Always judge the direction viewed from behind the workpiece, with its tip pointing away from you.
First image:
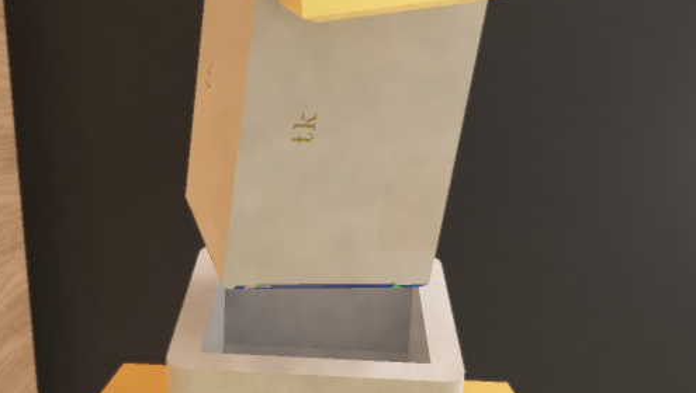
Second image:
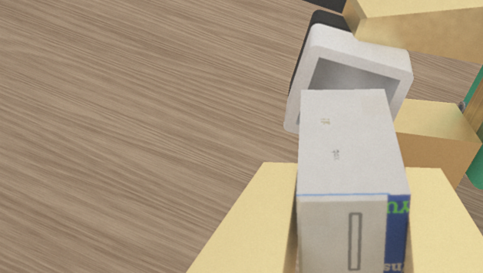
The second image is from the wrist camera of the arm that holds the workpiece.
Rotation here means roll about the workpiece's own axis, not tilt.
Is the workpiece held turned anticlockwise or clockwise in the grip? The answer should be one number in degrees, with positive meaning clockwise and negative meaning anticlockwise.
-0.4
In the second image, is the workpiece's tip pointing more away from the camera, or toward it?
Away
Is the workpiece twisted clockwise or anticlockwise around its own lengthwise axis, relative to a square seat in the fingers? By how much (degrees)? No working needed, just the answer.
Anticlockwise, 0.4°
